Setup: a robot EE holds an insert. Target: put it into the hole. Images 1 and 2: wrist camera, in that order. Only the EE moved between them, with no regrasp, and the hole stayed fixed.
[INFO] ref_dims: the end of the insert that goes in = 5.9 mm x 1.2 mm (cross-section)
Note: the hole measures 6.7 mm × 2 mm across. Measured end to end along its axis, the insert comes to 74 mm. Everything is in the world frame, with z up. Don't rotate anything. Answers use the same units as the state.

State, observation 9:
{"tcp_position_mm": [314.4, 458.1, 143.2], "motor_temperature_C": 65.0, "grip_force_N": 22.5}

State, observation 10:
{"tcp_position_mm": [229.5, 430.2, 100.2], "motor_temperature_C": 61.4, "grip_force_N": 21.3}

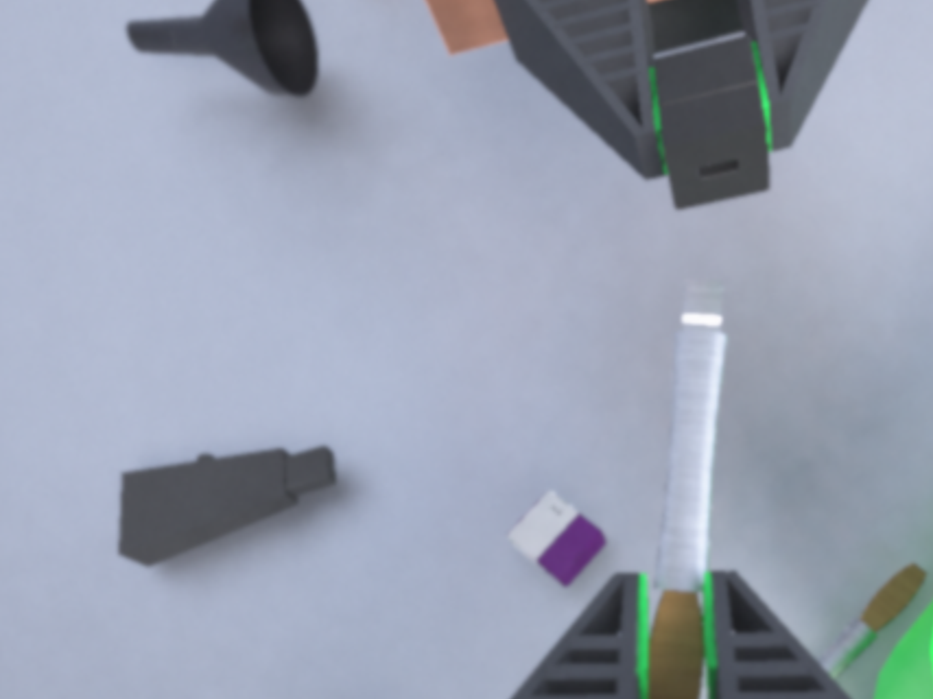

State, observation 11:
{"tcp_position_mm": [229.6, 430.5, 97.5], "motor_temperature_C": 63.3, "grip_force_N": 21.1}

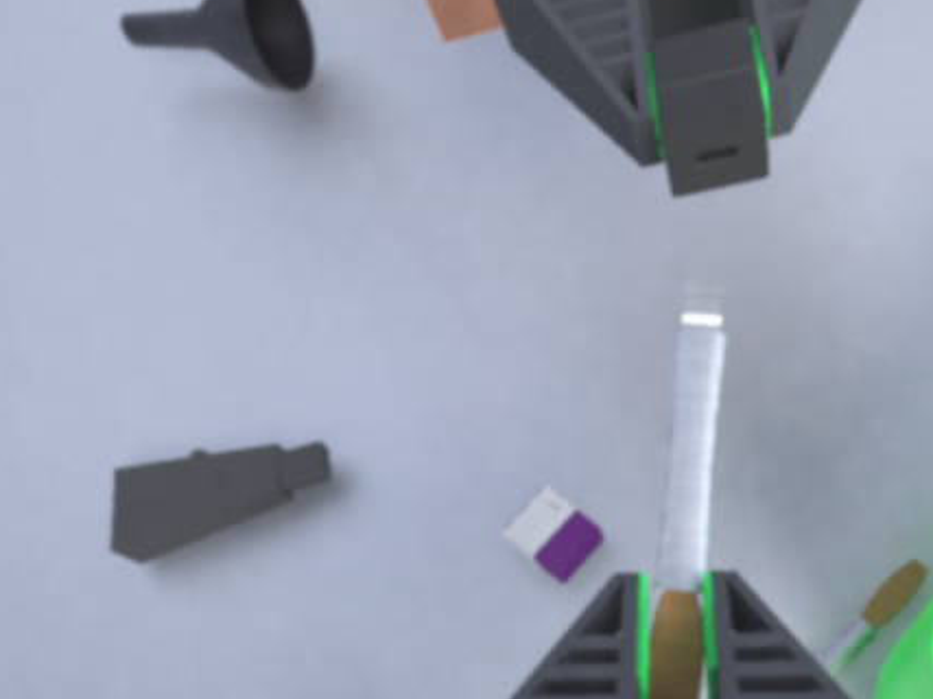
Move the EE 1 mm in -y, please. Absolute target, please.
[229.6, 429.5, 97.5]
